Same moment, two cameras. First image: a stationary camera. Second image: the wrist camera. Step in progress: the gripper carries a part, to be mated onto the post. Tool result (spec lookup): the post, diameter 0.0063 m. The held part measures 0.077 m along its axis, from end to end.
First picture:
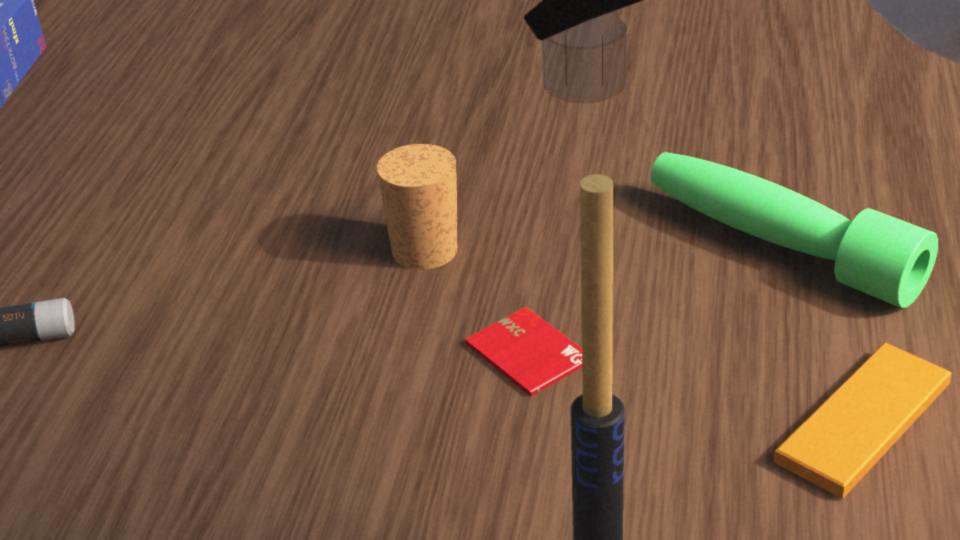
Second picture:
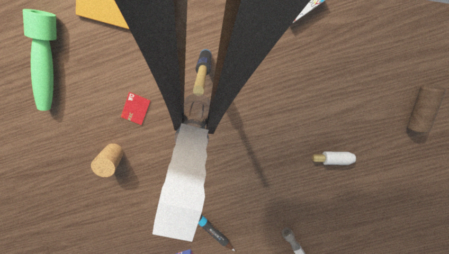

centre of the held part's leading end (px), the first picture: [584, 83]
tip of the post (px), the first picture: [596, 183]
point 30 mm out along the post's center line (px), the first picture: [595, 41]
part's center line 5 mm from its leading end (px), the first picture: [584, 58]
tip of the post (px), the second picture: [198, 90]
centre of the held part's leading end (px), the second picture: [197, 107]
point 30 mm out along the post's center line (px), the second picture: [194, 109]
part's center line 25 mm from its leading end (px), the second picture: [193, 127]
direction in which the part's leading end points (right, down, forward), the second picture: [-0.01, -0.42, 0.91]
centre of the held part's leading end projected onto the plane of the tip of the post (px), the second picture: [199, 94]
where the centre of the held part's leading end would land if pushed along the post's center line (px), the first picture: [585, 182]
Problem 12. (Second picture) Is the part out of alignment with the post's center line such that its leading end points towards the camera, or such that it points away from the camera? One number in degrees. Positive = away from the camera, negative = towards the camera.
0
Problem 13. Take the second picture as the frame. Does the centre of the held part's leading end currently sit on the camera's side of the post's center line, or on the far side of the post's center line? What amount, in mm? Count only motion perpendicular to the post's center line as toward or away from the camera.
1.8 mm to the far side
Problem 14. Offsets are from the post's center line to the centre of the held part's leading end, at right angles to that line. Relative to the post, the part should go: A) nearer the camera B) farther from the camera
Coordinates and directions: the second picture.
A
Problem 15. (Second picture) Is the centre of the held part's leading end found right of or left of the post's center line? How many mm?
1.1 mm right
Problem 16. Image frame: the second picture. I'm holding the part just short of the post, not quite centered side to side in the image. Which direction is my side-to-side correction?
Leftward.
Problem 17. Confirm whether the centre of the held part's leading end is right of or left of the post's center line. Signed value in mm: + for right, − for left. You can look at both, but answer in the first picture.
-2.1
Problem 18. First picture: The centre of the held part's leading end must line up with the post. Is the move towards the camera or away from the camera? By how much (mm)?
0.2 mm towards
